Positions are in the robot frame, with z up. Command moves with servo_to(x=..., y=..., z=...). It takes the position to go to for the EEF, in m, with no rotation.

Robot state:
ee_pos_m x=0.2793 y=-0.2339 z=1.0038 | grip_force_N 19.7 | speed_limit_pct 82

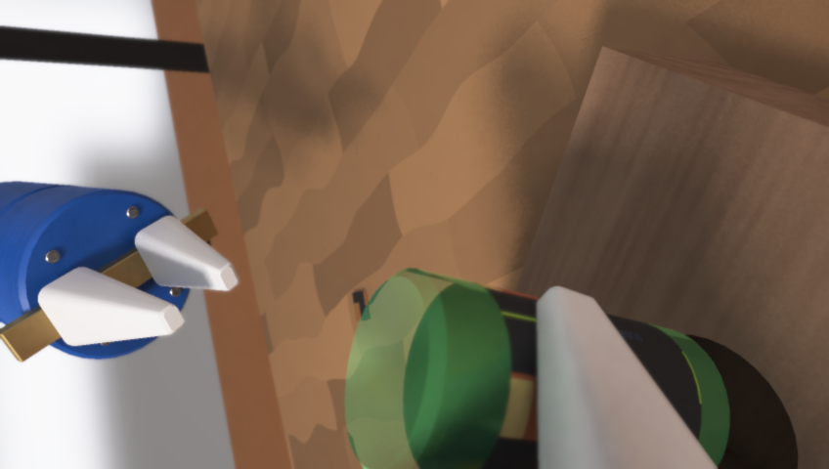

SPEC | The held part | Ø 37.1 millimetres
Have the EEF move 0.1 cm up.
servo_to(x=0.2793, y=-0.2339, z=1.0048)

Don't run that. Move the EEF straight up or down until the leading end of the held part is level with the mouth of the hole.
servo_to(x=0.2793, y=-0.2339, z=0.9872)
